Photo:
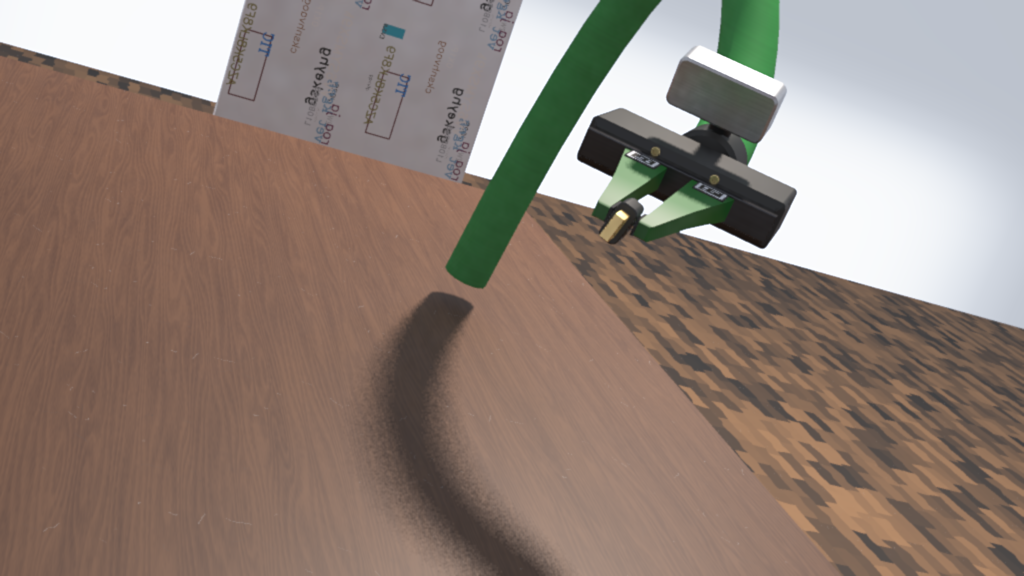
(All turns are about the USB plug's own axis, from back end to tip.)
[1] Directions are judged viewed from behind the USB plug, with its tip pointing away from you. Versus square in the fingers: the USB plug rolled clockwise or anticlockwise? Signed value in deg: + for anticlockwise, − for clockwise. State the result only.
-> 13

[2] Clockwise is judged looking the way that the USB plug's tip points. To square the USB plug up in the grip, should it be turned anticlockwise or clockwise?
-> clockwise
